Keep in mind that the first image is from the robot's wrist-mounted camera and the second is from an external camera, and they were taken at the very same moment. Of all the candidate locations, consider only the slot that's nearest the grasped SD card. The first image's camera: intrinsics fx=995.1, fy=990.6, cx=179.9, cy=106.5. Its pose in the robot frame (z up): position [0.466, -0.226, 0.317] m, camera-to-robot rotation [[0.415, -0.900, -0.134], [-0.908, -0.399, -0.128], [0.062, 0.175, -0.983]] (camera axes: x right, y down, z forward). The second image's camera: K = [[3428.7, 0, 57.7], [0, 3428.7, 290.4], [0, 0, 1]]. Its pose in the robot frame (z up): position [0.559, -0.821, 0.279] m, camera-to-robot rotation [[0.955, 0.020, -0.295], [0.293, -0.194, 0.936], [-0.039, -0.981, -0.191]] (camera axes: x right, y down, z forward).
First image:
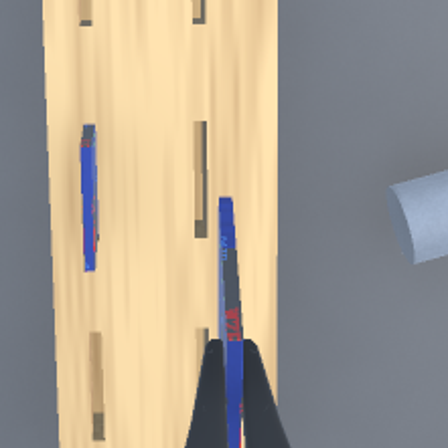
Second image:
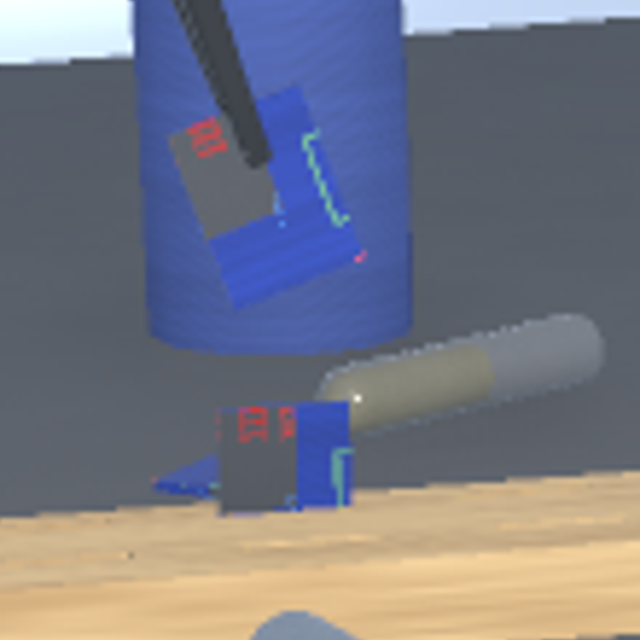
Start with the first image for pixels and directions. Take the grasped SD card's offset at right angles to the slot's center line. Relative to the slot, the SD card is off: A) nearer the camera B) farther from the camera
B
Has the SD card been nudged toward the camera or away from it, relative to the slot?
Away from it
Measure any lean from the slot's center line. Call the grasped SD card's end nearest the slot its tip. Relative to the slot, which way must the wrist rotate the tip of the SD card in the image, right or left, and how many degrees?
Left, 9 degrees
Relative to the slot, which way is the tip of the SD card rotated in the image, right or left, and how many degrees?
Right, 9 degrees
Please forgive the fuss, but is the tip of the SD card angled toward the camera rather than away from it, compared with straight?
Yes
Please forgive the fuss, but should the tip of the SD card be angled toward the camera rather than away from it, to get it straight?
No
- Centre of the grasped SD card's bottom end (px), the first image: (224, 258)
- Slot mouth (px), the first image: (200, 180)
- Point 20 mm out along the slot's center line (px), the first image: (209, 207)
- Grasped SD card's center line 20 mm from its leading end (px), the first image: (230, 346)
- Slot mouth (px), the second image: (312, 541)
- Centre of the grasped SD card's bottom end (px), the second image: (298, 283)
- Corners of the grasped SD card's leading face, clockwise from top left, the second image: (233, 309), (361, 256), (364, 257), (235, 311)
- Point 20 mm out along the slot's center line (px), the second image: (309, 429)
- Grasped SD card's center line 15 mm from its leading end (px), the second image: (267, 202)
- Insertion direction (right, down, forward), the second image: [0.04, 0.98, 0.19]
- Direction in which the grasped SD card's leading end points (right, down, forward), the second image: [0.36, 0.92, 0.16]
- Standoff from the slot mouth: 45.6 mm
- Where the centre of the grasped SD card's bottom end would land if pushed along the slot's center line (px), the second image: (305, 542)
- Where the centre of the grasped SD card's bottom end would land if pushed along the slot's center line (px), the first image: (200, 185)
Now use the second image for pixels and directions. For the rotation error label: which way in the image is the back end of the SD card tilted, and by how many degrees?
Left, 19°
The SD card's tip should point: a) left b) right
a
